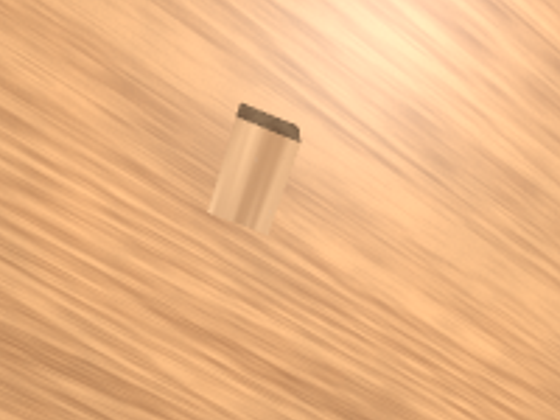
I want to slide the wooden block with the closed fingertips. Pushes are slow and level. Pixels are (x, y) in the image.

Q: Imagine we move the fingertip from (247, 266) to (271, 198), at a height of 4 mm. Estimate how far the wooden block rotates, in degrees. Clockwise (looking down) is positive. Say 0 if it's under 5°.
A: -19
